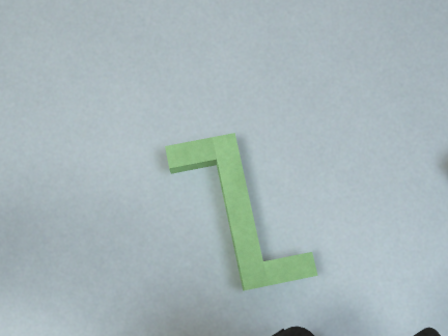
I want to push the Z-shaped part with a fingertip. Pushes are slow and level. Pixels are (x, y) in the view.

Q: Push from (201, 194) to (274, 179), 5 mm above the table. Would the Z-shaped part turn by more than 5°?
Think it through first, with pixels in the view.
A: In the view, it goes mostly right.
The center of mass is at (238, 211).
The push's line passes above the center of mass.
Pushing right, above the center of mass, turns it clockwise.
Answer: Yes
